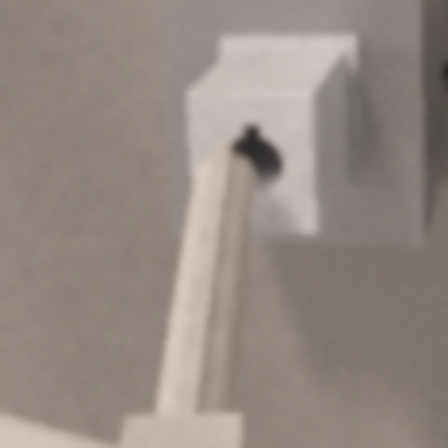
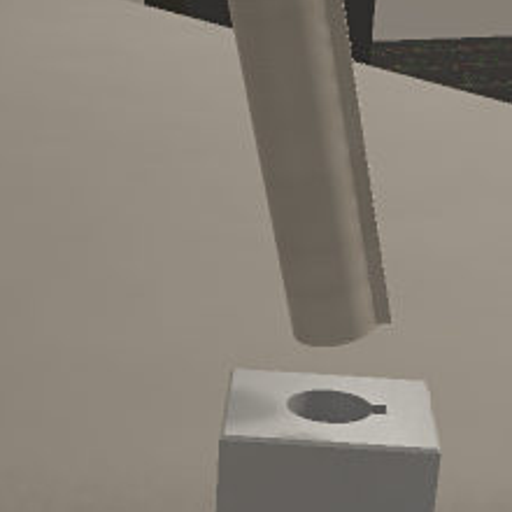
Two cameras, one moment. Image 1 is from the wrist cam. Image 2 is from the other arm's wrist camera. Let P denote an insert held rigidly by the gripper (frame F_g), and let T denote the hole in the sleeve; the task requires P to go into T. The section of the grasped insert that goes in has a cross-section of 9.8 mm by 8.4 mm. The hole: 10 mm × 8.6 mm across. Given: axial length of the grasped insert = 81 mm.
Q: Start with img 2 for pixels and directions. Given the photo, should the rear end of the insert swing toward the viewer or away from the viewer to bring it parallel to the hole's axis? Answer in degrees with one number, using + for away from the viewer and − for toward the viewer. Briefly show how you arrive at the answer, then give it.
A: If it were straight, the insert would be seen about 71° from end-on
It's seen about 63° from end-on
Its rear end leans 71 - 63 = 8° toward the viewer, so its tip points away from the viewer
Answer: 8
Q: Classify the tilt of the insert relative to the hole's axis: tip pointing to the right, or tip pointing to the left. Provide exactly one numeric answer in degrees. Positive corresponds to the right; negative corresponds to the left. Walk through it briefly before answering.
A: Tip at (335, 326)
30 mm back along its center line: (281, 20)
If it were straight, that would be at (361, 7)
The difference has a component of 77.5 px to the left
At about 11.36 px/mm, that's 77.5 / 11.36 = 6.8 mm
Its rear end leans asin(6.8 / 30) = 13° that way, so its tip points to the right
Answer: 13
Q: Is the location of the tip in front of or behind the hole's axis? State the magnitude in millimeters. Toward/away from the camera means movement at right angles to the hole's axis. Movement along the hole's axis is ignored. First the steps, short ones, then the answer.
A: Img 2: tip at (335, 326), hole at (329, 406)
Img 1: tip at (226, 179), hole at (253, 164)
Let g be the gap along the axis, d the offset away from img 2's camera, and s the offset to the right in img 2
s ≈ -0.1 mm
In img 2 it looks 7.9 mm out along the axis: 0.93 g + 0.38 d = 7.9
In img 1 it looks -1.7 mm across the axis (right is positive): -0.82 d - 0.58 s = -1.7
Solving: g = 7.6 mm, d = 2.1 mm
Answer: 2.1 mm behind
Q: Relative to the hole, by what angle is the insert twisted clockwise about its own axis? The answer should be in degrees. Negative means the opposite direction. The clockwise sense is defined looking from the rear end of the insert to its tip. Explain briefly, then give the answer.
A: Across its tip, its midline runs from (286, 333) to (384, 318)
Matched to the hole, that would run from (286, 333) to (384, 318)
So it's rolled about 0°
Answer: 0
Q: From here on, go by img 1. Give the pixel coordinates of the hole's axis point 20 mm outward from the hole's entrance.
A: (221, 207)
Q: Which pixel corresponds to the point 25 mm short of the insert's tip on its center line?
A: (212, 283)
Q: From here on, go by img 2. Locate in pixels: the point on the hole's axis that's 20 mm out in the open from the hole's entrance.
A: (345, 208)
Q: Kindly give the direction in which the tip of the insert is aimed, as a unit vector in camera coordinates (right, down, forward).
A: [0.19, 0.83, 0.52]
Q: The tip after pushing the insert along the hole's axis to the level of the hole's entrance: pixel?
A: (329, 398)
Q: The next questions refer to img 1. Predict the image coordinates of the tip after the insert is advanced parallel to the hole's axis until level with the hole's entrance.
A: (238, 164)
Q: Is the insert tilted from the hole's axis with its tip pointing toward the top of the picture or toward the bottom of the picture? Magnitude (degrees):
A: 13° up
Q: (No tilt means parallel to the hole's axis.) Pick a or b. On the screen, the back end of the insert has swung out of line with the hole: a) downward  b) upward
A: a
